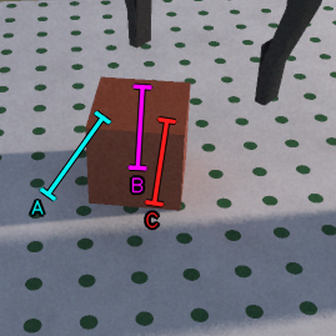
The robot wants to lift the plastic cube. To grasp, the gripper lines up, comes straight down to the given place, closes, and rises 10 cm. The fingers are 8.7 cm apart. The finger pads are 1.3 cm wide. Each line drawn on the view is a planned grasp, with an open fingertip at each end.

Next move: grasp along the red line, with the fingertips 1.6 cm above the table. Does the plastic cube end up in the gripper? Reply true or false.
true
